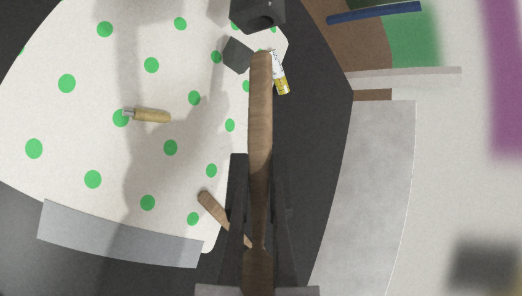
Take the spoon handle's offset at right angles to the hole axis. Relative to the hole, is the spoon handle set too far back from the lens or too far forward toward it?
Too far back from the lens, 1.9 mm.

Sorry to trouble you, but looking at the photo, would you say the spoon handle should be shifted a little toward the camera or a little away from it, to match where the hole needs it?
toward

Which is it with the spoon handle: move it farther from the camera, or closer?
Move it closer to the camera, 1.9 mm.

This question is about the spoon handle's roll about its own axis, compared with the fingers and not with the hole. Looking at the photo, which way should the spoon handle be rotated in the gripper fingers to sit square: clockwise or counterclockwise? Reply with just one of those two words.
clockwise
